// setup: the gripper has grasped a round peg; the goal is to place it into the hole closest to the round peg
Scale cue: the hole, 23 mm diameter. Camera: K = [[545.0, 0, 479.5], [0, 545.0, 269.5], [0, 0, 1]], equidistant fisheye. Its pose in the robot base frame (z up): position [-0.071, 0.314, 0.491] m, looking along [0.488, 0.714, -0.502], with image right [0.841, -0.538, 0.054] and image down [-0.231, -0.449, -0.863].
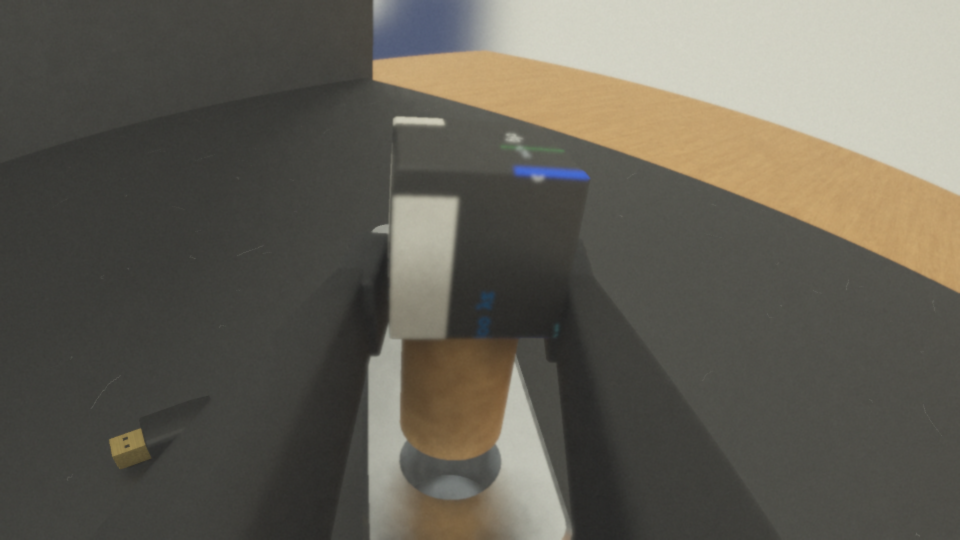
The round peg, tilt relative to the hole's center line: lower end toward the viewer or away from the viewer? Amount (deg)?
0.7° toward
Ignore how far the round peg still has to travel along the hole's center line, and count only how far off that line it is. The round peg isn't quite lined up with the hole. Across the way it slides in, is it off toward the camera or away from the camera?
away
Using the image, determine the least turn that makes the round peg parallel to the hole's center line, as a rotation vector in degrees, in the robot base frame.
[-1, -3, 0]
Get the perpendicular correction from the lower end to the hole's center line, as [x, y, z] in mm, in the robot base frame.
[-1.2, -2.4, 0.0]
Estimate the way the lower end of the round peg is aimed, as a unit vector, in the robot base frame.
[-0.05, 0.02, -1.00]
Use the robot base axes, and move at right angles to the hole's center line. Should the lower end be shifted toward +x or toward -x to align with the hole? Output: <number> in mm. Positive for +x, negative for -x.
-1
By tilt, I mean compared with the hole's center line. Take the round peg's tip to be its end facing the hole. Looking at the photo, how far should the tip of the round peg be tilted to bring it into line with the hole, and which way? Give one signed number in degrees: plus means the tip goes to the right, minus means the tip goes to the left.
3.0°
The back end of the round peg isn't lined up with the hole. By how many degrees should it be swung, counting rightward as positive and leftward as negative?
-3.0°
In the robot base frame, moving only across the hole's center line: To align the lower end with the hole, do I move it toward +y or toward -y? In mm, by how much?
2 mm -y
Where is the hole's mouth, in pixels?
(450, 458)
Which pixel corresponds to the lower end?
(450, 426)
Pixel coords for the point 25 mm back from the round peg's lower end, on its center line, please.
(459, 335)
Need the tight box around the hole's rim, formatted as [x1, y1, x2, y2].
[399, 422, 501, 499]
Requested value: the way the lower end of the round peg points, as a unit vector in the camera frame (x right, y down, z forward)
[-0.10, 0.87, 0.49]
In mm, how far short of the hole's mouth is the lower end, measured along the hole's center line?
8 mm
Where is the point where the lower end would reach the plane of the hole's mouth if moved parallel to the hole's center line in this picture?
(449, 450)
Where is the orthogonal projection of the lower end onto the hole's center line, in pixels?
(451, 435)
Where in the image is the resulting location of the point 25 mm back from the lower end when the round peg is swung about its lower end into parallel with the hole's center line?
(453, 335)
